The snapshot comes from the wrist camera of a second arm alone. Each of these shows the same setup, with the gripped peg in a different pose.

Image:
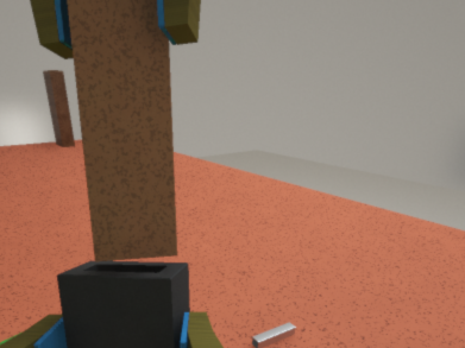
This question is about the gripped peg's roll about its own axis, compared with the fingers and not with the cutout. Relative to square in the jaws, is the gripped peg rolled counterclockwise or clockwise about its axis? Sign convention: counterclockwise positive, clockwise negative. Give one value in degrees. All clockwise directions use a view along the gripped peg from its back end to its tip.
27
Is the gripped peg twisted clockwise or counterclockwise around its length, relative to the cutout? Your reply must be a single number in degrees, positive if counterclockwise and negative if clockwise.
27
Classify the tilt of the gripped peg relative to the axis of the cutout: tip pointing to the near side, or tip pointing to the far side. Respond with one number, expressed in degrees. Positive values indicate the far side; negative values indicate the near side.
0
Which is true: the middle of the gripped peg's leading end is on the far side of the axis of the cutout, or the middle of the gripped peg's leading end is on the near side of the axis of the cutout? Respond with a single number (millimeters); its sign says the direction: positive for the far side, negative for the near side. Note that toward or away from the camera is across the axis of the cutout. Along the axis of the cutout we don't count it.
-3.4
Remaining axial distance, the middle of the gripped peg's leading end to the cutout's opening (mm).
4.7 mm

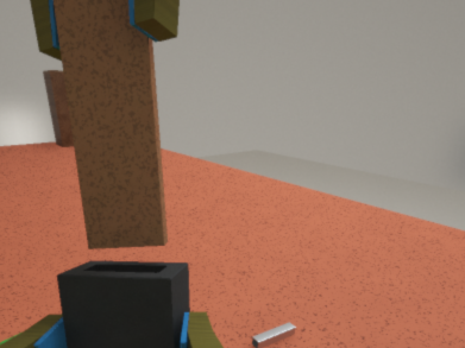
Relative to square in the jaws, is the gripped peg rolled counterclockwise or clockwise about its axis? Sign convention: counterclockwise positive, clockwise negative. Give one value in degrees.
24
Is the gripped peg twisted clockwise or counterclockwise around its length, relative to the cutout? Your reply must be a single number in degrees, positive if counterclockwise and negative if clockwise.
10
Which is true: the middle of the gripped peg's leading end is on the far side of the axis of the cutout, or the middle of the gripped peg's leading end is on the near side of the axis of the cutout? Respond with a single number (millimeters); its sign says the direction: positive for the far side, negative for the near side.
5.0
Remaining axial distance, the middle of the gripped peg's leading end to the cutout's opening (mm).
7.2 mm

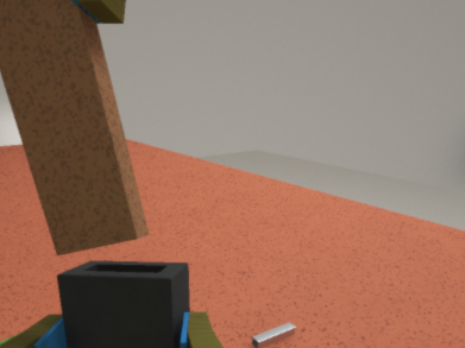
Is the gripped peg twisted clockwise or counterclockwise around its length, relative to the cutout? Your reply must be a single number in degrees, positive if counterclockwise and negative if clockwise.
0
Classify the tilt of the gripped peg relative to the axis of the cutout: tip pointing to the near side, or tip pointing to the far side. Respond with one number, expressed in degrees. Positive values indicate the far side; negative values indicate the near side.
-6
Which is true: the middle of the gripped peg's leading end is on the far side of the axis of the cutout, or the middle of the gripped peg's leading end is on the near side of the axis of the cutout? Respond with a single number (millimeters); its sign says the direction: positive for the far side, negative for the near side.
-13.0
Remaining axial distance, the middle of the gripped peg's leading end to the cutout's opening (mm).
10.5 mm

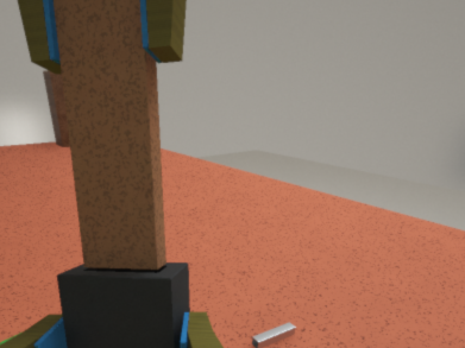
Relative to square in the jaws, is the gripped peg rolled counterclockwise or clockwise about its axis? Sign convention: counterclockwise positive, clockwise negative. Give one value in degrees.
0
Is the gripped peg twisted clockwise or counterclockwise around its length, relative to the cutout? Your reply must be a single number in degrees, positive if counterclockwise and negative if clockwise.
0
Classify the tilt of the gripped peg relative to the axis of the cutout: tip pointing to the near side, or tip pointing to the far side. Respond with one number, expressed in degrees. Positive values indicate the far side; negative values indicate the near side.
0
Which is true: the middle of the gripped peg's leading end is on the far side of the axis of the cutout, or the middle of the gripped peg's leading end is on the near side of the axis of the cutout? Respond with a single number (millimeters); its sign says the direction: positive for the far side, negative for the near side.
0.0
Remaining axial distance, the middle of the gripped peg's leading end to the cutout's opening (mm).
1.1 mm

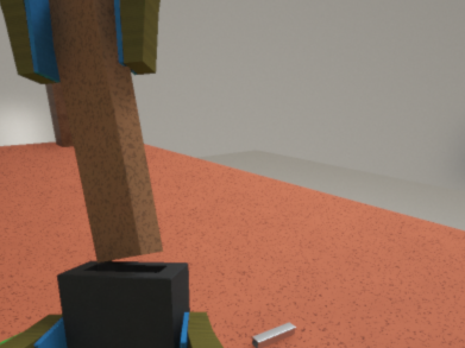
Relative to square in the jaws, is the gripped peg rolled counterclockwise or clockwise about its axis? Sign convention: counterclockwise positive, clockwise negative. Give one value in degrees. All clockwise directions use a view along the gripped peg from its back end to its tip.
-30
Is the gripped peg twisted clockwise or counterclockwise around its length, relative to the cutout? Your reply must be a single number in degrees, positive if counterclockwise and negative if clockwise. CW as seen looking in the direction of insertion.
-29
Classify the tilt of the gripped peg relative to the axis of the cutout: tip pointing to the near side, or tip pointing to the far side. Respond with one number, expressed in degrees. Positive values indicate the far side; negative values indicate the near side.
-11
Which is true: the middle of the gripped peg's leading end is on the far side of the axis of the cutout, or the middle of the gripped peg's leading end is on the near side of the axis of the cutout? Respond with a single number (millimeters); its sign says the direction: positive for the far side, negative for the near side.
2.9
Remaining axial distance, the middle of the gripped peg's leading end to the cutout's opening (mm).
3.2 mm
